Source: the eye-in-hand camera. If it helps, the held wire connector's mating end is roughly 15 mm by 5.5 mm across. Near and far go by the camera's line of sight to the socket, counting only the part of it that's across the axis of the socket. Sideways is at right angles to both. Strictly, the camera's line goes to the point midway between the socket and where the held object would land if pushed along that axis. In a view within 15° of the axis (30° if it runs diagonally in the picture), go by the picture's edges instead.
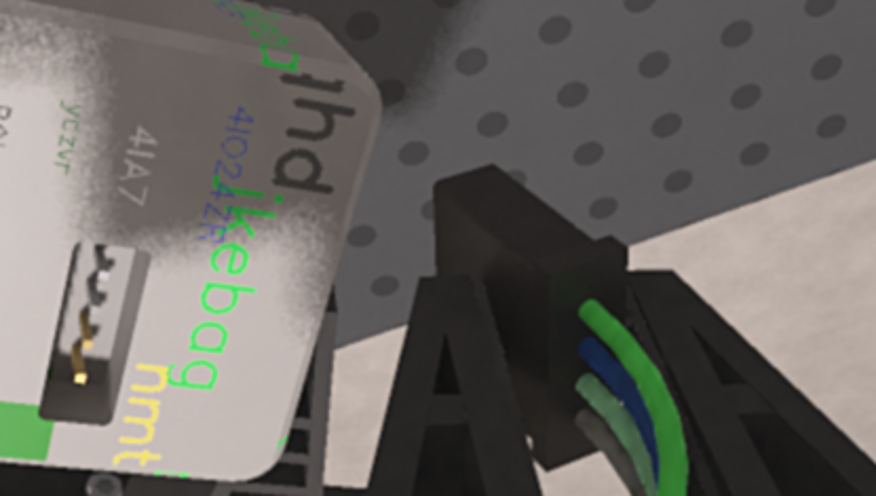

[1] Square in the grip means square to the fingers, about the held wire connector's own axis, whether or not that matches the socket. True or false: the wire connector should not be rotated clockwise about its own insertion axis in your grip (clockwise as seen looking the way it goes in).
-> False

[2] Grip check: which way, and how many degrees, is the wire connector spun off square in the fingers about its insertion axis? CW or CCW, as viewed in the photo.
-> CCW 5°

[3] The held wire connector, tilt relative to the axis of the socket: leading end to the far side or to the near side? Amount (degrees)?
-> Near side, 8 degrees

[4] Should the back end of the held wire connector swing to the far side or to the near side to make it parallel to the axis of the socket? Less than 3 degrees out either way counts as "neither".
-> Near side

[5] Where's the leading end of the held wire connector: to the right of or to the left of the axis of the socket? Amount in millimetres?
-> Right, 28.2 mm

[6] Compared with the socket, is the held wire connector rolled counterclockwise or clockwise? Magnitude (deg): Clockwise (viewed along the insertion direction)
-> Counterclockwise, 22 degrees

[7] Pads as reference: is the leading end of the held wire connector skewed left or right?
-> Left

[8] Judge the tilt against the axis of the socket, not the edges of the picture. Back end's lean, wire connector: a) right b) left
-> a

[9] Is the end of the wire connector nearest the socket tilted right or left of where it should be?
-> left

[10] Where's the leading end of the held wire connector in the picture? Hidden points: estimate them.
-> [464, 255]

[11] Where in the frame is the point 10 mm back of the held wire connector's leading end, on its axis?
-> [537, 320]

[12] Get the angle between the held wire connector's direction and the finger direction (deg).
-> 22 degrees

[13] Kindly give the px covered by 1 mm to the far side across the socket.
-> 11.7

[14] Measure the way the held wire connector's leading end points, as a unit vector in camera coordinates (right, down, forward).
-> [-0.42, -0.45, 0.79]

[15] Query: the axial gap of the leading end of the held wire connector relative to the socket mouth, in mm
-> 3.5 mm

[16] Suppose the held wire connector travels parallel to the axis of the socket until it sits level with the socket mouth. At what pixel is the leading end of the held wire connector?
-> [449, 237]
